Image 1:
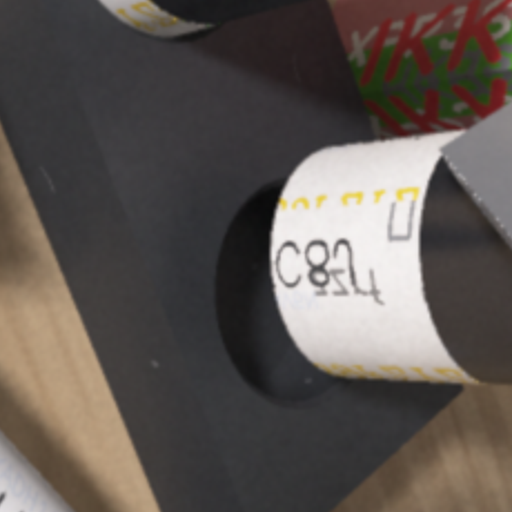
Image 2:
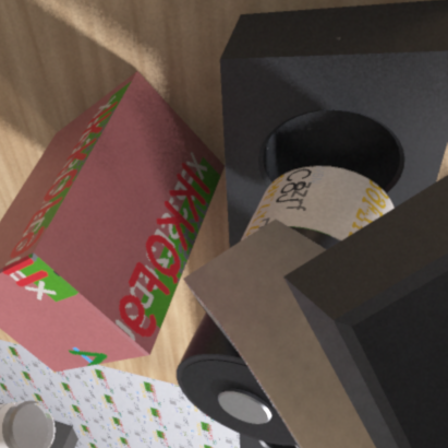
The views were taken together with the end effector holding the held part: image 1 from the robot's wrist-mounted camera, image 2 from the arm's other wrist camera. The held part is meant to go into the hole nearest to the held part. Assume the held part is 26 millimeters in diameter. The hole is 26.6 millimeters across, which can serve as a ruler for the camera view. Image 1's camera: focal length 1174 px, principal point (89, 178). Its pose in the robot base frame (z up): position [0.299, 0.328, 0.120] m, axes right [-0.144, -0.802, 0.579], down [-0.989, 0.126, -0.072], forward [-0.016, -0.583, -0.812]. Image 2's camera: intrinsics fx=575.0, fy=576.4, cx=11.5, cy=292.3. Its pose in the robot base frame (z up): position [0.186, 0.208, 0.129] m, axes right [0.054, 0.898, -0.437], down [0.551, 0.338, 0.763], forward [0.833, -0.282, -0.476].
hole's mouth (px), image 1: (301, 291)
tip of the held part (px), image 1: (343, 260)
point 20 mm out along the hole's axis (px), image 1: (435, 293)
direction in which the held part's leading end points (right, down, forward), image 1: [-0.65, 0.08, 0.75]
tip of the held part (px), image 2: (325, 214)
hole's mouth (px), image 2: (326, 164)
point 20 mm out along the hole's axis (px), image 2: (309, 229)
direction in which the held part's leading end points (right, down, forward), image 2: [0.52, -0.73, 0.45]
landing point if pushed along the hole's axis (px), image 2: (333, 181)
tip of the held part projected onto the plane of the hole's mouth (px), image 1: (279, 262)
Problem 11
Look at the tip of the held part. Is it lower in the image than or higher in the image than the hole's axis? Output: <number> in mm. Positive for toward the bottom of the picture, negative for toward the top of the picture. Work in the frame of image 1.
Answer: -3.6
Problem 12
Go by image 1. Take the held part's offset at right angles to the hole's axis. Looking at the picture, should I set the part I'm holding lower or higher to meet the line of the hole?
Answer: lower
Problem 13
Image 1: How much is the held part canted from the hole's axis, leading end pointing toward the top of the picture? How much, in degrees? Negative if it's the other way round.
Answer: -1
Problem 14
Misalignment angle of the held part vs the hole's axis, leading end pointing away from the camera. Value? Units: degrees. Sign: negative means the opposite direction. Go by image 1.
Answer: -6
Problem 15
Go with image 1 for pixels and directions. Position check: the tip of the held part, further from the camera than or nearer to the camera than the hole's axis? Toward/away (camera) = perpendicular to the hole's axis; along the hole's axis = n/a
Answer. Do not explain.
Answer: nearer
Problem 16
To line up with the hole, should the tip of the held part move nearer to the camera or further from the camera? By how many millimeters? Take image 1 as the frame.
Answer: further, 3.6 mm
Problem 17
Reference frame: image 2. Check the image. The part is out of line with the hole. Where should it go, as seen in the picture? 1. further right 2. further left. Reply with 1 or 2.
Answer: 2
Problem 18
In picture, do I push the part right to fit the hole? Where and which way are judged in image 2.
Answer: No
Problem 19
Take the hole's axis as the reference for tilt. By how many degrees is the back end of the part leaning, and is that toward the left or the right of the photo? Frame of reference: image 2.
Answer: 6°, toward the left.
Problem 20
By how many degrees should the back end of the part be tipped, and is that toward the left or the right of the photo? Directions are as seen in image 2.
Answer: 6°, toward the right.
